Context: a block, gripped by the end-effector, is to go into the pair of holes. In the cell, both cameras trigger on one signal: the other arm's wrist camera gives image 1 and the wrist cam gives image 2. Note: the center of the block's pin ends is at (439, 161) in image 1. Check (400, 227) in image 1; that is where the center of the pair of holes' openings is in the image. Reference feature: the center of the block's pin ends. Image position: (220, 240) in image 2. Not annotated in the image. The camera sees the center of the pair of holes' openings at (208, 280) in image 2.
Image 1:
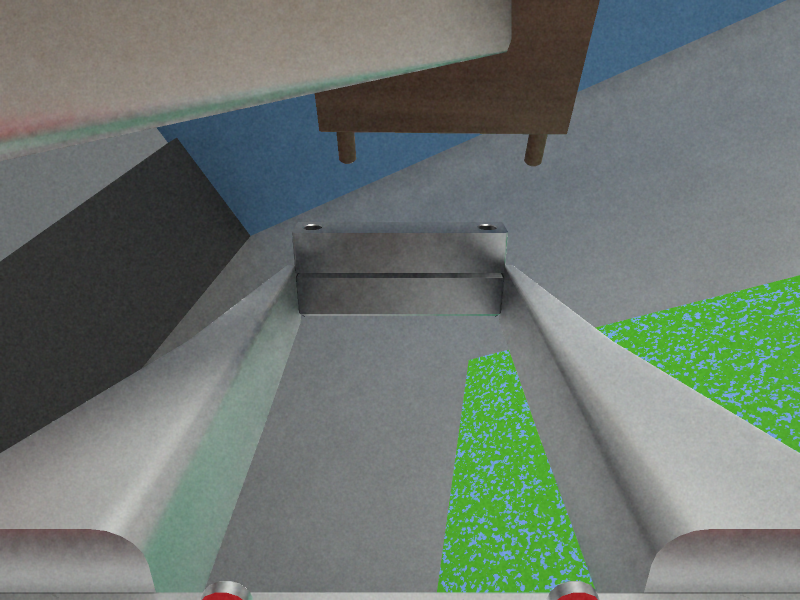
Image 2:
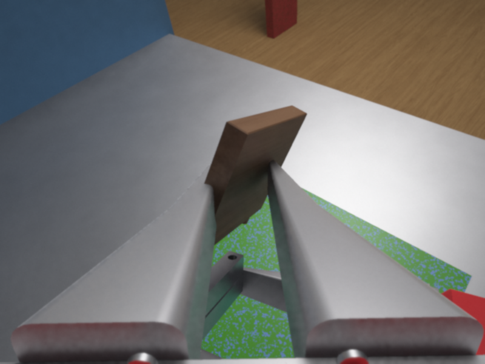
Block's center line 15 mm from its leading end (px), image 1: (443, 103)
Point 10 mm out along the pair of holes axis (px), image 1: (400, 188)
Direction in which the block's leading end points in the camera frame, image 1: [0.00, 0.68, 0.73]
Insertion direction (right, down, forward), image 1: [0.00, 0.91, 0.43]
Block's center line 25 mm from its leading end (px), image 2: (237, 199)
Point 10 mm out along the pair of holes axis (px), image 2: (208, 262)
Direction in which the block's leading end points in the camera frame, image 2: [-0.35, 0.80, 0.49]
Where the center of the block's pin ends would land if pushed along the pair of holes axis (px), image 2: (220, 269)
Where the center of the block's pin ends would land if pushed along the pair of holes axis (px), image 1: (437, 227)
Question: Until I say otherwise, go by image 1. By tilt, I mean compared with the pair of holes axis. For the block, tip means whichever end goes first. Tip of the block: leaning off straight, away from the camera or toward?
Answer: Away
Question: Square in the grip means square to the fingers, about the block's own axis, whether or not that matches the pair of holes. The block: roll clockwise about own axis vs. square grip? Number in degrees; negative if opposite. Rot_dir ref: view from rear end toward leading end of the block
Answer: 32
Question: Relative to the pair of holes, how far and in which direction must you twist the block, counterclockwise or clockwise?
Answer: Twist it 2° counterclockwise.
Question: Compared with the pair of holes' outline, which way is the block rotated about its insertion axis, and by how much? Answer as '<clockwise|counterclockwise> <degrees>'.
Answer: clockwise 2
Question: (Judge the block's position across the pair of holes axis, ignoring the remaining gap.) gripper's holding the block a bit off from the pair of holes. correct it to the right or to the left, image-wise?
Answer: to the left
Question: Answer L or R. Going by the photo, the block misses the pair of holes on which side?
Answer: R
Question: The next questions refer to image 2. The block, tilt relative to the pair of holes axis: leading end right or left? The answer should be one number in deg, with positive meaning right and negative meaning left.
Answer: -18
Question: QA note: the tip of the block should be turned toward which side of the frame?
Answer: Right
